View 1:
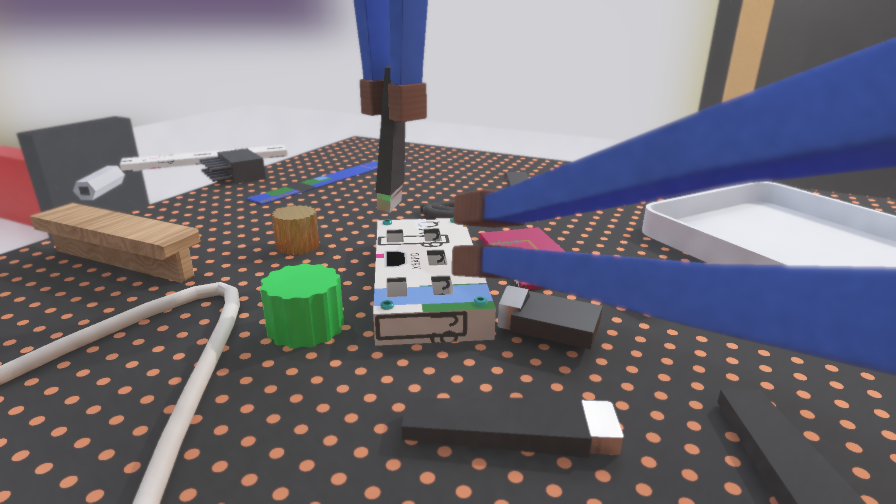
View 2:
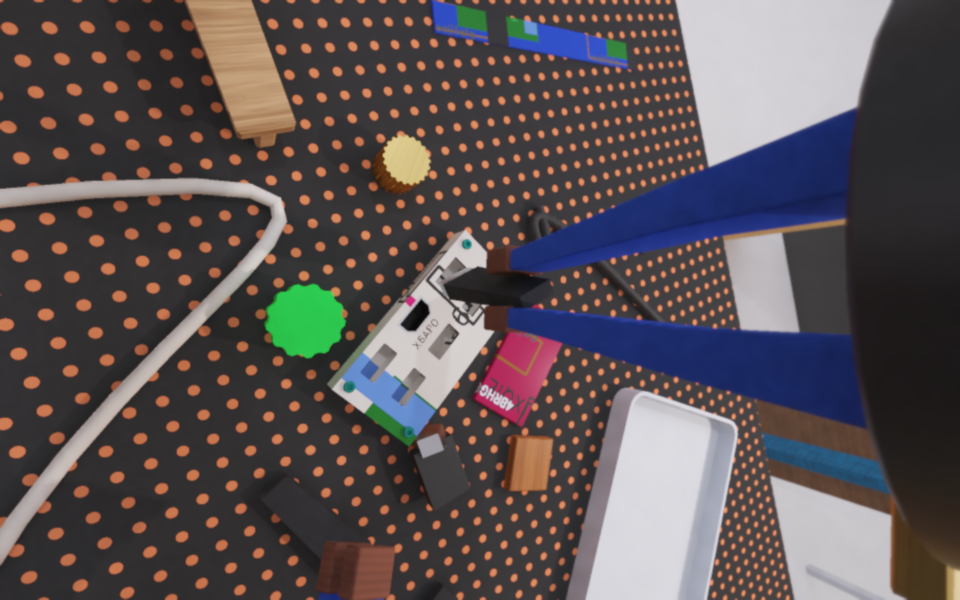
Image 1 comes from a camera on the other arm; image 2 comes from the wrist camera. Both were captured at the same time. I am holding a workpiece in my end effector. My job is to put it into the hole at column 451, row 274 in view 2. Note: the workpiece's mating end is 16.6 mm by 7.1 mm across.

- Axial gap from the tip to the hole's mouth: 20 mm
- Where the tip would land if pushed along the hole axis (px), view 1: (390, 241)
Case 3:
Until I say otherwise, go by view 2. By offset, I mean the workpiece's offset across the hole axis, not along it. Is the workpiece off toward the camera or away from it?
toward
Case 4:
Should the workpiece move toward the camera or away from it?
away
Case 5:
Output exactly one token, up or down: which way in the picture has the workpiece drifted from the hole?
down
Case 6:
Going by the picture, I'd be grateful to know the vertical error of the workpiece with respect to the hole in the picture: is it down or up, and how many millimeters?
Down, 4 mm
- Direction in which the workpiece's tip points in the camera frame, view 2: [-0.47, -0.11, 0.87]
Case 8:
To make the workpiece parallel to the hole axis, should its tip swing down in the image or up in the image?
Down
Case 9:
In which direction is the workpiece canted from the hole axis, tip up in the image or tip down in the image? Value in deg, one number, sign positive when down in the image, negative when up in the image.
-6.7
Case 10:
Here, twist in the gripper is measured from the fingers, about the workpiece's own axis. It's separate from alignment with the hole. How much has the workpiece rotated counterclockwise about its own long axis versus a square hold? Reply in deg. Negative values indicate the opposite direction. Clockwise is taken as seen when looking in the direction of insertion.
30.8
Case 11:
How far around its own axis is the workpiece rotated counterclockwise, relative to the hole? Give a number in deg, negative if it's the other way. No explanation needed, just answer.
-21.2
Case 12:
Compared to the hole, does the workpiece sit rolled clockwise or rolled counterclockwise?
Clockwise
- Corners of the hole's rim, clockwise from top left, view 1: (386, 229), (402, 229), (403, 242), (386, 242)
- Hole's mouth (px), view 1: (395, 235)
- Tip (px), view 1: (389, 205)
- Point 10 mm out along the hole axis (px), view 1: (394, 218)
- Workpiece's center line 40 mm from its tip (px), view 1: (393, 128)
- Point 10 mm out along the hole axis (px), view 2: (459, 273)
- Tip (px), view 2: (454, 281)
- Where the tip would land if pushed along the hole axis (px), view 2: (438, 283)
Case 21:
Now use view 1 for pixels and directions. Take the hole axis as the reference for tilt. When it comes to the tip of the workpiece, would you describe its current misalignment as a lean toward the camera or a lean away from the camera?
Away
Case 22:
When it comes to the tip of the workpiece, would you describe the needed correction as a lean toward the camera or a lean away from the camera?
Toward
